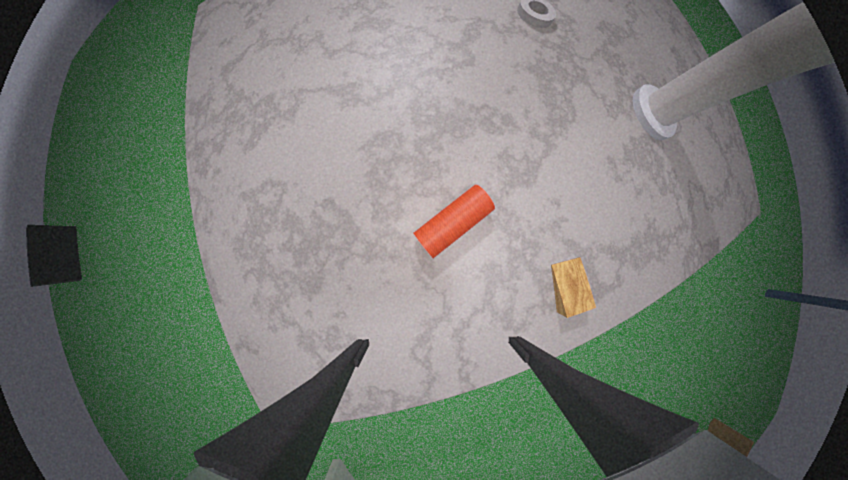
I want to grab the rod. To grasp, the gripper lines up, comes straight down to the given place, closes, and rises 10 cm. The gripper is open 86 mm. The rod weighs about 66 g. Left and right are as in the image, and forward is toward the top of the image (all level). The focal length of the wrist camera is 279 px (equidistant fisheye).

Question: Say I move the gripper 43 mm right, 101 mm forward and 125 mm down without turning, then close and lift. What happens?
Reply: It slips out as the fingers close.

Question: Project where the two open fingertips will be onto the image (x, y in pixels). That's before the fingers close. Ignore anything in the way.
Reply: (432, 202) and (512, 203)

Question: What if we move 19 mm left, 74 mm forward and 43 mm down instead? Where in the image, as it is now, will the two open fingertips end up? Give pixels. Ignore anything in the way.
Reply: (353, 225) and (469, 224)

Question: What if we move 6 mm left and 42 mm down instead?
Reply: (372, 322) and (485, 321)

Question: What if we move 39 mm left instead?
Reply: (310, 337) and (445, 342)

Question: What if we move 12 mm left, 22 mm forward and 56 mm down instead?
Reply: (367, 291) and (475, 290)
